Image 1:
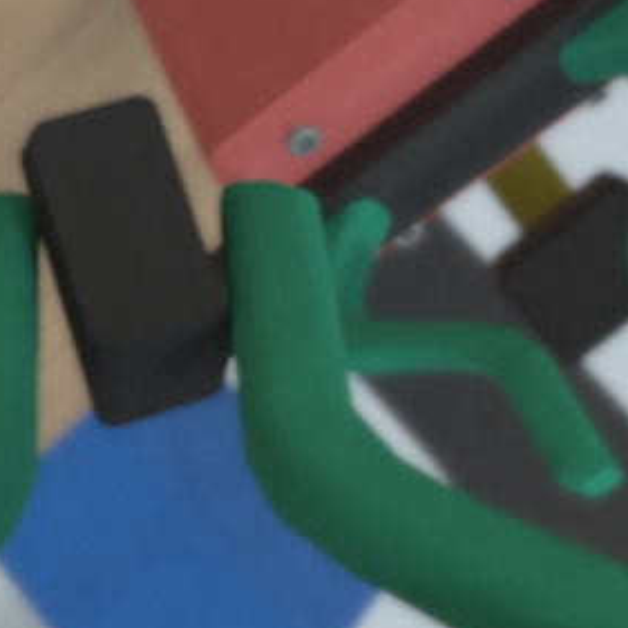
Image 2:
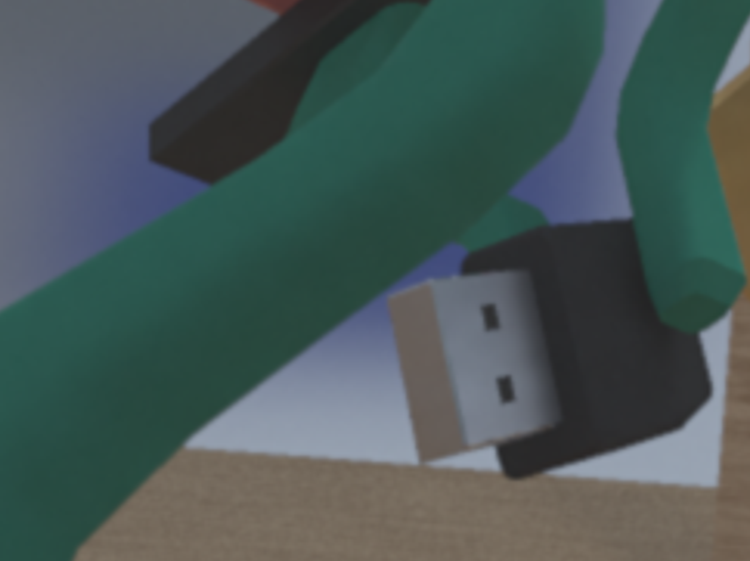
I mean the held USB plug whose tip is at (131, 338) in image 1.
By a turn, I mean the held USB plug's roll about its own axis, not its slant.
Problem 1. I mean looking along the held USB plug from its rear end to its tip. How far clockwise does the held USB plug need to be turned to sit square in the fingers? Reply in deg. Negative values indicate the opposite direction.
14
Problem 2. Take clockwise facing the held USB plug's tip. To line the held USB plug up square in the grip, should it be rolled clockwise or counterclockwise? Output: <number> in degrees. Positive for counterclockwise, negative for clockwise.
14
